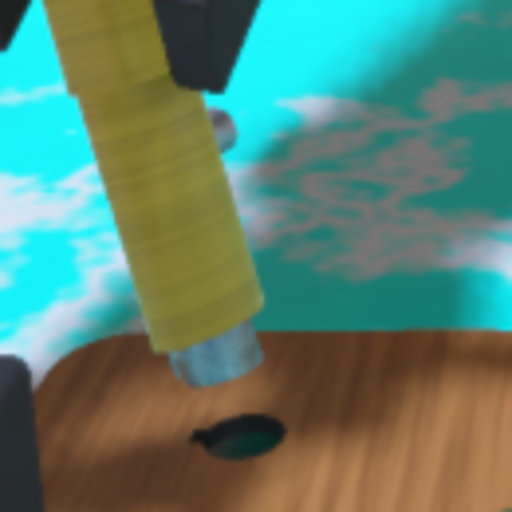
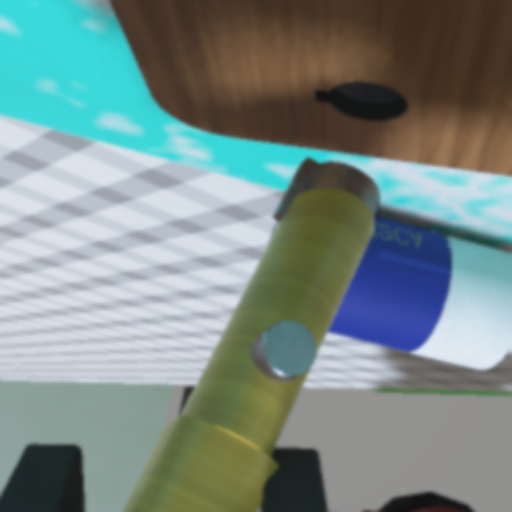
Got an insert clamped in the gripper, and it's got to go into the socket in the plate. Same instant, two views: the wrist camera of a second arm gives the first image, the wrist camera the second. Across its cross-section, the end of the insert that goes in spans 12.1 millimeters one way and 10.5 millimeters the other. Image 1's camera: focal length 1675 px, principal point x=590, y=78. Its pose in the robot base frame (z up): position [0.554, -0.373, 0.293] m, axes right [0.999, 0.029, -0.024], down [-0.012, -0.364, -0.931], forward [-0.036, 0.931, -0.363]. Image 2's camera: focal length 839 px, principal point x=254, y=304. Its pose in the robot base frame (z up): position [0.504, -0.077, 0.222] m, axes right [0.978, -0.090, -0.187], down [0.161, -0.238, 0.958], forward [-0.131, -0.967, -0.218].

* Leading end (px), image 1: x=224, y=371
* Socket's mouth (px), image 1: x=244, y=436
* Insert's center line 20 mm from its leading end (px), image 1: x=180, y=226
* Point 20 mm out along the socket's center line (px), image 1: x=228, y=304
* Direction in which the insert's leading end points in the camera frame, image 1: [0.24, 0.96, 0.16]
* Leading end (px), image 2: x=346, y=184
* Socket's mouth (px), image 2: x=367, y=102
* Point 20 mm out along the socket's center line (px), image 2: x=343, y=239
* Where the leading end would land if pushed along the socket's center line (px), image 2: x=359, y=109
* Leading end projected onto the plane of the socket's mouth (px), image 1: x=233, y=446
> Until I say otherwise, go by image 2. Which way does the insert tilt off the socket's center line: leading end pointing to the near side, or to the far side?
Far side
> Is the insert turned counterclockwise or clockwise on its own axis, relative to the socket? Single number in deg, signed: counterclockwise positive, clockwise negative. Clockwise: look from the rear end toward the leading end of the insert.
-20.5
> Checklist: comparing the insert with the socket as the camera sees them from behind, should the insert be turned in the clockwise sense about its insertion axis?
No
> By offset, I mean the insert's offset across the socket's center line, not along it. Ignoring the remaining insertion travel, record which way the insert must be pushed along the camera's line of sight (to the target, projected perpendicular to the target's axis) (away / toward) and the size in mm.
Toward, 2.3 mm
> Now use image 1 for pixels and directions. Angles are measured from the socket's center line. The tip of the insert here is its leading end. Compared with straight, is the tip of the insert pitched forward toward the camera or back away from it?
The tip is pitched forward toward the camera.
